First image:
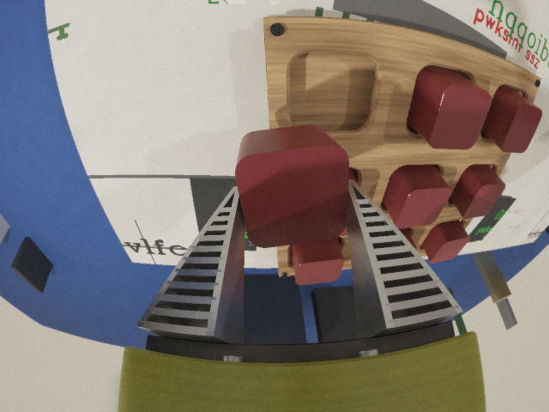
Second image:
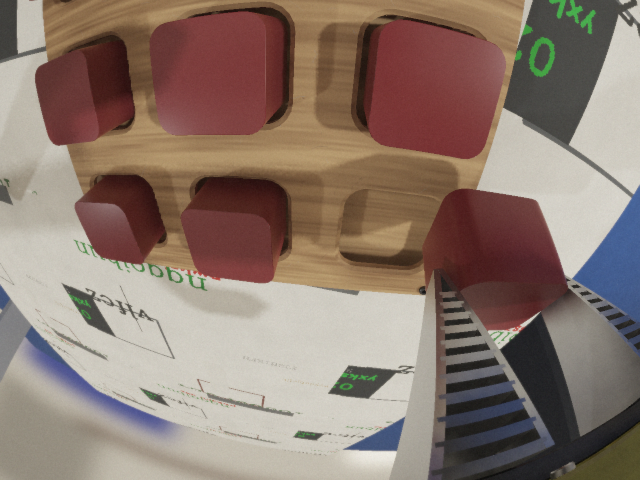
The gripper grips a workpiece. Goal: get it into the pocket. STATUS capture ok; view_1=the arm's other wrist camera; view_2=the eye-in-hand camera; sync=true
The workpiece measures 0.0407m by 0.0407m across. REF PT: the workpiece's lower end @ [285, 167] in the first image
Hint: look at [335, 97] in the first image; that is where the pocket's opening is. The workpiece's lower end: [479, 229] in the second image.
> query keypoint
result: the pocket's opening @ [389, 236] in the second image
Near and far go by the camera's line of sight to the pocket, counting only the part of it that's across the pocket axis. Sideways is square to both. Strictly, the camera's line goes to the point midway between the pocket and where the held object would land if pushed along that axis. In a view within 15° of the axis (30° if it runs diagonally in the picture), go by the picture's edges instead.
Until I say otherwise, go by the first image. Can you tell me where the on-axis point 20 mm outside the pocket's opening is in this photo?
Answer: [347, 112]
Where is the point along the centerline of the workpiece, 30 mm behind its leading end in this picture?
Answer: [294, 196]
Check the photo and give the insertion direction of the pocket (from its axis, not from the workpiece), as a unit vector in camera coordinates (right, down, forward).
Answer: [-0.07, -0.72, 0.69]
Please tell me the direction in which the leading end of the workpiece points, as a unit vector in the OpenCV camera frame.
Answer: [-0.07, -0.51, 0.86]
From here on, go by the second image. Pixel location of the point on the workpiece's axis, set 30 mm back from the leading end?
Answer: [494, 300]
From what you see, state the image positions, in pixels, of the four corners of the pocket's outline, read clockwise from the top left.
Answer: [346, 188], [449, 201], [421, 274], [336, 266]
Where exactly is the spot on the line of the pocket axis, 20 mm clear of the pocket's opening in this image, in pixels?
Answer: [393, 266]
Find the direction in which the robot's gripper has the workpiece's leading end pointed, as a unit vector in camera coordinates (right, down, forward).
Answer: [0.11, -0.82, 0.57]
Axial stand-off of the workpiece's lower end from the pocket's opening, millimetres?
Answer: 24 mm
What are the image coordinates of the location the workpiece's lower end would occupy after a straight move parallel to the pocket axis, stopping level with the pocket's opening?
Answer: [462, 197]
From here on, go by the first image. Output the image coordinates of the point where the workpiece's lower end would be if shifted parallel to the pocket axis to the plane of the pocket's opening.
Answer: [281, 142]
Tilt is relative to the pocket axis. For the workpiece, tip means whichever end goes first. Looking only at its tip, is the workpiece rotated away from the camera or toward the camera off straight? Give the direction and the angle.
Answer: Away from the camera, 13.9°
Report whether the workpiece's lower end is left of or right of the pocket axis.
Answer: left
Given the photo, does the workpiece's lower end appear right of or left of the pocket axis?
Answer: left
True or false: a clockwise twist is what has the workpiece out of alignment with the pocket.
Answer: False
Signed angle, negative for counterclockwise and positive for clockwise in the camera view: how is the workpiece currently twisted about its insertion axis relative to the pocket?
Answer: -3.0°
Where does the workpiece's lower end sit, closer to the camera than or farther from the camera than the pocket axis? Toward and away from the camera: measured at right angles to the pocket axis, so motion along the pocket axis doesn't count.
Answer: farther
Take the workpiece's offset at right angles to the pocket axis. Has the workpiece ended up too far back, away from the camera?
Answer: Yes
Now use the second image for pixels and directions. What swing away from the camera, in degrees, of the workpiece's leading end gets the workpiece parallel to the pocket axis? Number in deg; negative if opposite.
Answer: 12.7
